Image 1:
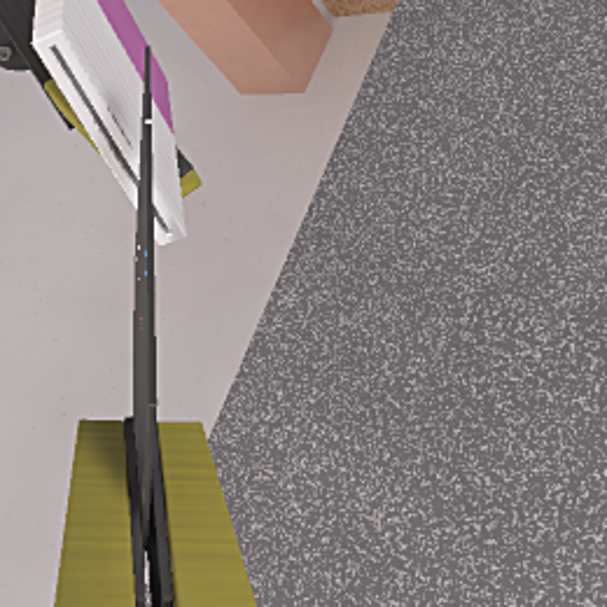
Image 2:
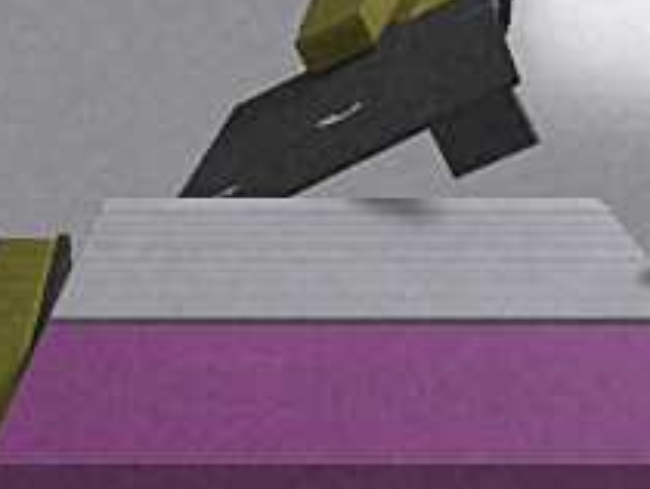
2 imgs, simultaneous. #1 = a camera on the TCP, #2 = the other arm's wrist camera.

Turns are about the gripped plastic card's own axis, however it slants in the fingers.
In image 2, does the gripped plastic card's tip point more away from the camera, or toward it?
Toward
